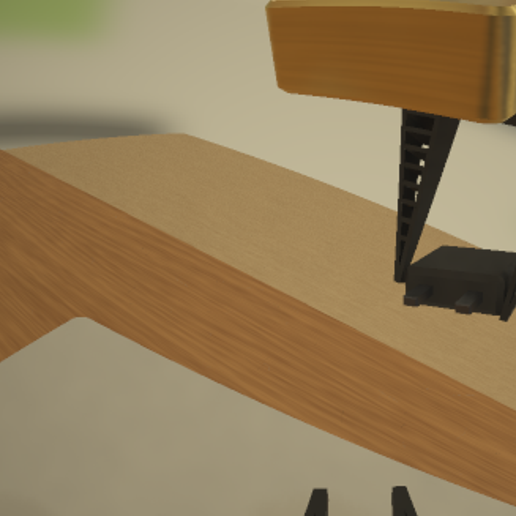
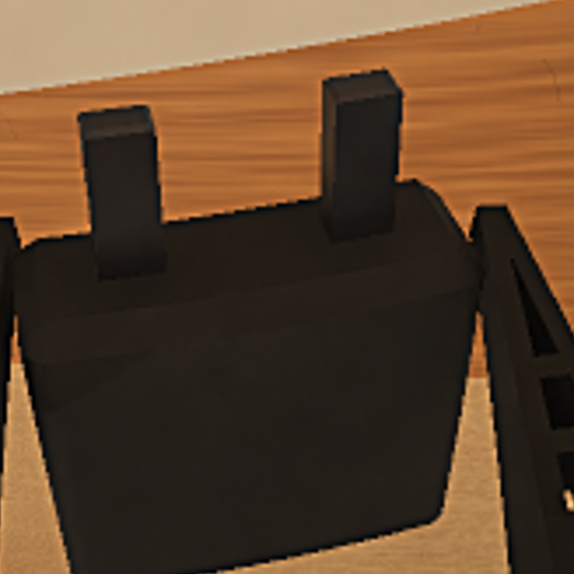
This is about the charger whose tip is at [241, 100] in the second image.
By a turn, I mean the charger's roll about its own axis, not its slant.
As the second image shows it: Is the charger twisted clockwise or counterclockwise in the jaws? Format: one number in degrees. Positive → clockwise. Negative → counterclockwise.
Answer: -13
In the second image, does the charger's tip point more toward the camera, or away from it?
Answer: toward
